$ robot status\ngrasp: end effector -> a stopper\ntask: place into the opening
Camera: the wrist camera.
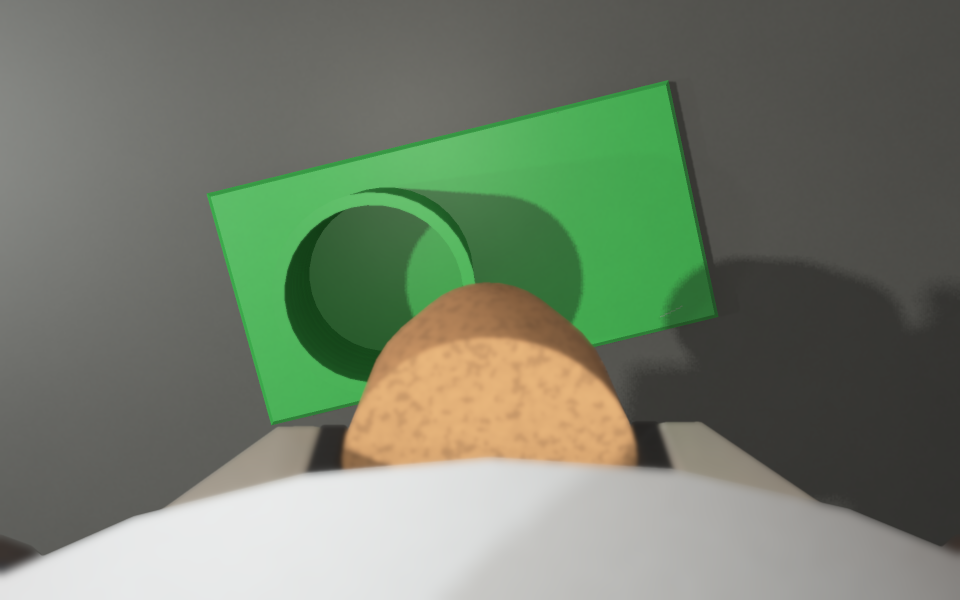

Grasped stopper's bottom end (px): [488, 361]
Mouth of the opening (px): [374, 294]
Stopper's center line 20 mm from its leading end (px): [489, 455]
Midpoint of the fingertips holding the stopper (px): [489, 443]
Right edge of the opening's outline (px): [463, 294]
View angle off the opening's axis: 9 deg
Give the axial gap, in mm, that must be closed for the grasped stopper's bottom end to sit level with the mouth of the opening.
Hard to tell from nearly end-on: probably 21 to 36 mm. A look from the side would help.
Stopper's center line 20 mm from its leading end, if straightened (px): [495, 406]
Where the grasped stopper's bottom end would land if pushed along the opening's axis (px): [481, 316]
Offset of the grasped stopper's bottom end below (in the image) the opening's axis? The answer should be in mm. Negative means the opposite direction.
3
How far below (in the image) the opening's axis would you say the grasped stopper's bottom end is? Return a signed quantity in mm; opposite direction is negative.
3
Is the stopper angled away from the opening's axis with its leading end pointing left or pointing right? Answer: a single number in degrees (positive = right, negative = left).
1
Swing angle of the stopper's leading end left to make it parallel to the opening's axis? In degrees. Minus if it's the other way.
1
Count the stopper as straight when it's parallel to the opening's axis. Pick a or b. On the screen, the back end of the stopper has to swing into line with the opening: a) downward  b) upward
b
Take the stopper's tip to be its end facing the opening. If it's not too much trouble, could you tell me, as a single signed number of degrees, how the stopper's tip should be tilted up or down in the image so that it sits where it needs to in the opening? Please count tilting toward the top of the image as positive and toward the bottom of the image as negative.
-13°
